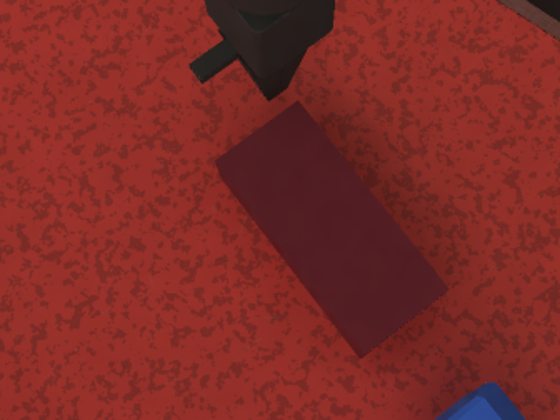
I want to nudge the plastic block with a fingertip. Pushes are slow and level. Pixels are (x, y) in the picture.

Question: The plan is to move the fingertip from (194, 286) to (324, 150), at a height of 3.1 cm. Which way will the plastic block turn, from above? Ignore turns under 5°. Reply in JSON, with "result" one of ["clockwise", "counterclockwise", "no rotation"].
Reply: {"result": "clockwise"}
